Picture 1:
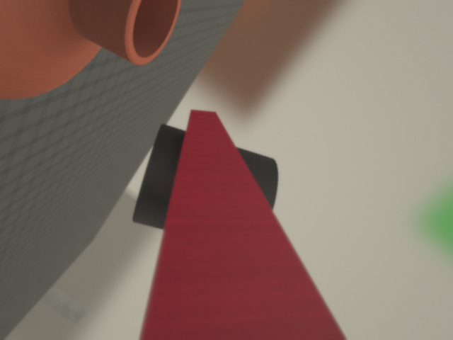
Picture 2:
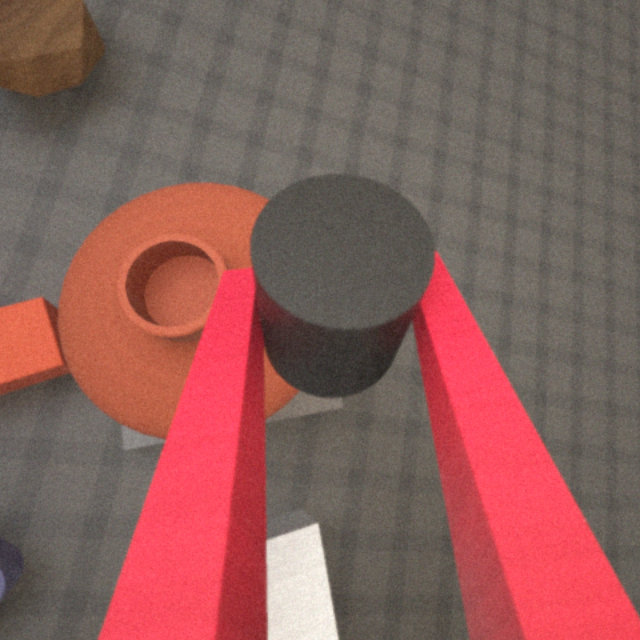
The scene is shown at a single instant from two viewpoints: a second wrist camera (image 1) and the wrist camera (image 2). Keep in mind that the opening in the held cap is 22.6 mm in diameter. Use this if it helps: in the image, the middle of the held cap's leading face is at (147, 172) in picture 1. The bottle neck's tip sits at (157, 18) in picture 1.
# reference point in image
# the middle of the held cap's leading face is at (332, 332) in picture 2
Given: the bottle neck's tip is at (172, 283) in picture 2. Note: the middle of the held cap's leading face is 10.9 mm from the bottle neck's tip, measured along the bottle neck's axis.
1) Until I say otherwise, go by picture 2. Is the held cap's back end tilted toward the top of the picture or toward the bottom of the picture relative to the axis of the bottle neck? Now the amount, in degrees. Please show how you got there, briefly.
Leading end at (332, 332)
20 mm back along its center line: (340, 280)
If it were straight, that would be at (340, 319)
The difference has a component of 40.2 px toward the top of the picture
At about 6.43 px/mm, that's 40.2 / 6.43 = 6.3 mm
Its back end leans asin(6.3 / 20) = 18° that way, so its leading end points toward the bottom of the picture
Final answer: up, 18°

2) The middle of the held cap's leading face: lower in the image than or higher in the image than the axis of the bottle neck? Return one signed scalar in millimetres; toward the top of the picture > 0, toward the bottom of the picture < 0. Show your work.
Leading end at (332, 332), bottle neck at (172, 283)
Gap along the axis ≈ 10.9 mm
Pushed straight on, it lands at (329, 337)
Its miss has a component of 50.8 px toward the bottom of the picture
Scale that way ≈ 4.76 px/mm
Offset = 50.8 / 4.76 = 10.7 mm
Final answer: -10.7

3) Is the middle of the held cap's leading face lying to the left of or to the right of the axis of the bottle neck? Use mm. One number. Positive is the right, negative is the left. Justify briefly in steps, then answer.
Leading end at (332, 332), bottle neck at (172, 283)
Gap along the axis ≈ 10.9 mm
Pushed straight on, it lands at (329, 337)
Its miss has a component of 159.3 px to the right
Scale that way ≈ 4.94 px/mm
Offset = 159.3 / 4.94 = 32.2 mm
Final answer: 32.2

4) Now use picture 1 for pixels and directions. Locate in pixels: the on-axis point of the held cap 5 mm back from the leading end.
(166, 177)

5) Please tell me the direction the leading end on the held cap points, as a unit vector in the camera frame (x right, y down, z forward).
[-0.94, -0.28, -0.18]

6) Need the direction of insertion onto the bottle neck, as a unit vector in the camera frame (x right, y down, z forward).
[-0.88, -0.47, 0.06]

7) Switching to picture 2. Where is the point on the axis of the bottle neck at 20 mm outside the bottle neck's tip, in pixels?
(142, 259)

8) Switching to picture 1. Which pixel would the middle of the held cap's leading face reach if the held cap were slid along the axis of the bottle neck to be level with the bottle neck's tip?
(110, 151)
